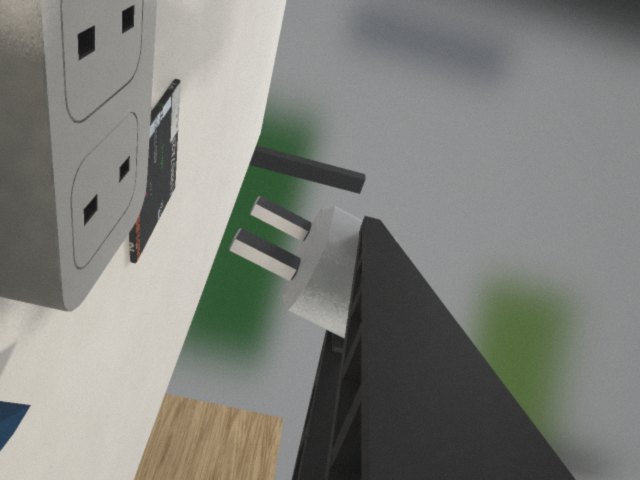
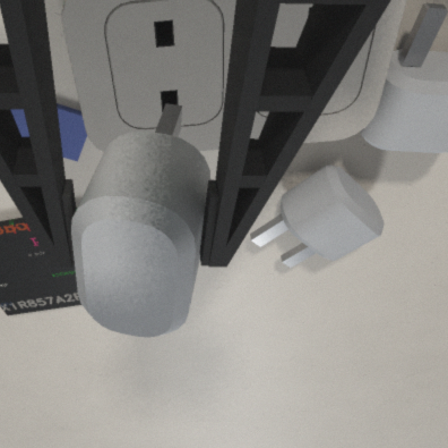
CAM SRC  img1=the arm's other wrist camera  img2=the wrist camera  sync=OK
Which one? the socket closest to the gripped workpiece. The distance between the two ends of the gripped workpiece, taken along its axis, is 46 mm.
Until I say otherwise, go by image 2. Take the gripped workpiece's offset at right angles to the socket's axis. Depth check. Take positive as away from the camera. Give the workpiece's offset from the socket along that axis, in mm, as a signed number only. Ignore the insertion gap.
+1.0
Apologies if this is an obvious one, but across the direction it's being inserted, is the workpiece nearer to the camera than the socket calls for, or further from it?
further
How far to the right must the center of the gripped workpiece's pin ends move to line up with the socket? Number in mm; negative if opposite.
0.0
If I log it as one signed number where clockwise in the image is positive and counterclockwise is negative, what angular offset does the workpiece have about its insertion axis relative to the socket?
6°
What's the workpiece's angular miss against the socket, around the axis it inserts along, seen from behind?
6 degrees clockwise
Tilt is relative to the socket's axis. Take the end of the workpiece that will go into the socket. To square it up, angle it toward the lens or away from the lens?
Toward the lens
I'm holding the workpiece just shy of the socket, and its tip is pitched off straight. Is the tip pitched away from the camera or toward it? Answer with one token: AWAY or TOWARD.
AWAY
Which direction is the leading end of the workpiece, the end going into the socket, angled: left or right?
right
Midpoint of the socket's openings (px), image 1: (108, 188)
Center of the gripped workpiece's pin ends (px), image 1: (244, 219)
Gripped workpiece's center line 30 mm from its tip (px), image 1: (337, 267)
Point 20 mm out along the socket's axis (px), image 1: (181, 206)
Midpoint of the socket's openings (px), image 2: (167, 69)
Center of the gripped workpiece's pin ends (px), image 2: (171, 154)
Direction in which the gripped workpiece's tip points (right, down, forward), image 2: [0.20, -0.69, 0.69]
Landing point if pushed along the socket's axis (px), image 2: (167, 72)
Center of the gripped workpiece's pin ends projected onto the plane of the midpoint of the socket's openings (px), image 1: (110, 186)
